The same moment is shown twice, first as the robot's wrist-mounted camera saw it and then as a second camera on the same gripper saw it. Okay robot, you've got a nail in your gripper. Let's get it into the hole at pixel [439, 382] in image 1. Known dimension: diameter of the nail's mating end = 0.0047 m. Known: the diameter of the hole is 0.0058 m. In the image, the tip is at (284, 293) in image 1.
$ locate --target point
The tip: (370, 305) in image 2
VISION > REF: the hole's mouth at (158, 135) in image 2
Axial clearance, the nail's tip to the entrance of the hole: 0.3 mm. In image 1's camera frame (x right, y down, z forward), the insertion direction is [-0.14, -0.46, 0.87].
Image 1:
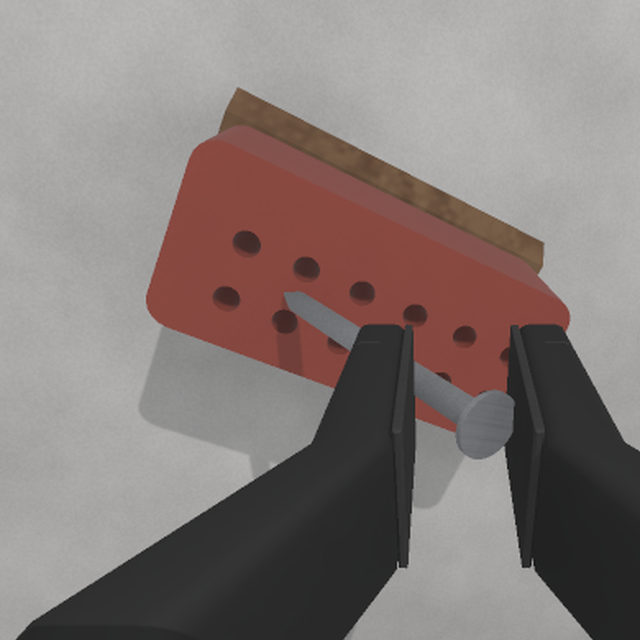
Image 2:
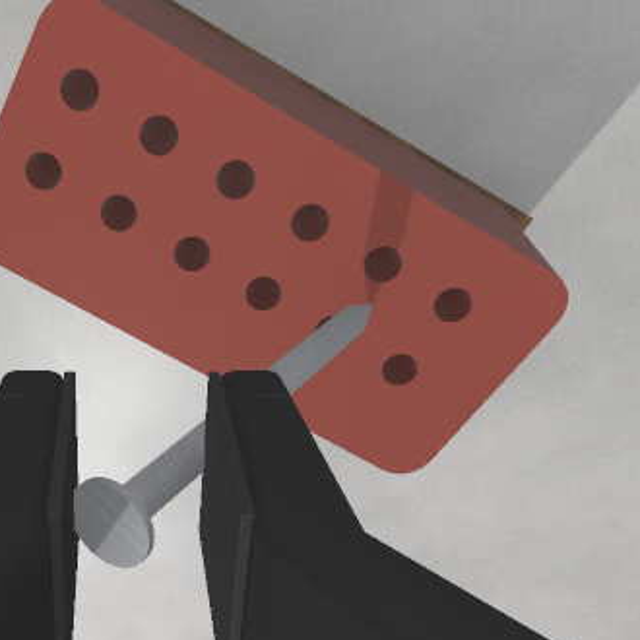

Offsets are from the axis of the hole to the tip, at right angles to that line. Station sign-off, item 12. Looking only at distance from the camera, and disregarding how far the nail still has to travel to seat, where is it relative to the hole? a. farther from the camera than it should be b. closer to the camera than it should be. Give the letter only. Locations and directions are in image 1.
b
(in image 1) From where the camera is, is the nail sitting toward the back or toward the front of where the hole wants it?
front
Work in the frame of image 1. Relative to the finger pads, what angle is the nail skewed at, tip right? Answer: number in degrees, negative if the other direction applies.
-36
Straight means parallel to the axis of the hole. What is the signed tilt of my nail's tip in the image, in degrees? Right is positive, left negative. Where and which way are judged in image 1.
-28°
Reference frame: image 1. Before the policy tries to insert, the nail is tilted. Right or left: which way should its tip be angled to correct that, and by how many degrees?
Right, 28 degrees
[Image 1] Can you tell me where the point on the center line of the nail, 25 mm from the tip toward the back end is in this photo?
(337, 327)
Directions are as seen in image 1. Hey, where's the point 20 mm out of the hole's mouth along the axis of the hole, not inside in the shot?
(452, 423)
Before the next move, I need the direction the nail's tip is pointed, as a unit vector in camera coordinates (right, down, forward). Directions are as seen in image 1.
[-0.59, -0.38, 0.72]
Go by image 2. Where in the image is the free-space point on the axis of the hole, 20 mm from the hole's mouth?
(143, 170)
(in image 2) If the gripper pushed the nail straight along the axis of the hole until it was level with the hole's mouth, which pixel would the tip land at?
(369, 305)
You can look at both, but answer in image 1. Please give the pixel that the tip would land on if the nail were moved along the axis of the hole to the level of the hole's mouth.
(285, 293)
